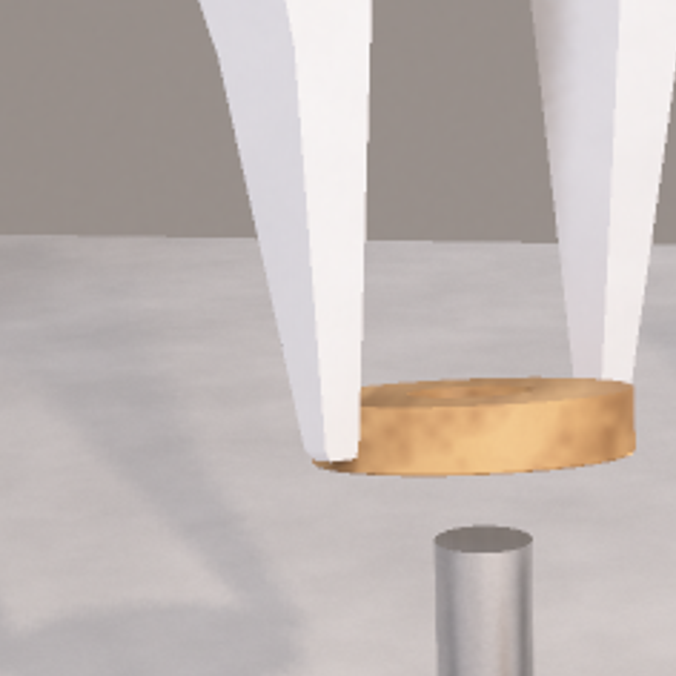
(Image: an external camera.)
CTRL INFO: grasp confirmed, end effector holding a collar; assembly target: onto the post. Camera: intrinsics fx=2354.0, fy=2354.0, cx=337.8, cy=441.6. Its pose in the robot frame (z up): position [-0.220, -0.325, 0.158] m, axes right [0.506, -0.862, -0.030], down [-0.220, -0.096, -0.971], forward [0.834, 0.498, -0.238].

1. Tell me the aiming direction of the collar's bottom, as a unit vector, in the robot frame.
[-0.11, -0.08, -0.99]
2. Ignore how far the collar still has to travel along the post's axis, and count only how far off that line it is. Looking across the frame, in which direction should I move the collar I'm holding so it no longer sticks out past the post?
To the right.
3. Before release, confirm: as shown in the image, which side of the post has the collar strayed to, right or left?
Left
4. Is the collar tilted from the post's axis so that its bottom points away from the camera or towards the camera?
towards
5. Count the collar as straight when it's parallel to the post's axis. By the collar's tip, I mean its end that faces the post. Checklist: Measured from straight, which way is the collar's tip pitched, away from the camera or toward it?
The tip is pitched 7.8° toward the camera.
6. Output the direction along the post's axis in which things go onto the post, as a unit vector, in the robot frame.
[0.00, 0.00, -1.00]
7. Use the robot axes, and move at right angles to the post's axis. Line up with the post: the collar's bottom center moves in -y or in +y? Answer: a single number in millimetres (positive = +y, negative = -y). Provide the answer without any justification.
-0.9
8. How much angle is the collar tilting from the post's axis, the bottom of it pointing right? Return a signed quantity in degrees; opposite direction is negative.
1.2
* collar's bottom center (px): (473, 456)
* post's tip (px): (483, 539)
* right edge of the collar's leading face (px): (634, 450)
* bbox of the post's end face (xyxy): [434, 525, 532, 553]
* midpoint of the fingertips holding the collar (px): (473, 441)
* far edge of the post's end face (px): (482, 525)
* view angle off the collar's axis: 83.6°
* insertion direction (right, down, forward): [0.03, 0.97, 0.24]
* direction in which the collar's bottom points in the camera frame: [0.04, 0.99, 0.10]
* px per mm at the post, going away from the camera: 2.1
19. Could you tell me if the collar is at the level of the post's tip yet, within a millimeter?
no
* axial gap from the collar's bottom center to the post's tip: 11.5 mm
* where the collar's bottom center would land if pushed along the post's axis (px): (474, 540)
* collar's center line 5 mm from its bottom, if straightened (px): (472, 419)
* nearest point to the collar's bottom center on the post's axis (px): (481, 455)
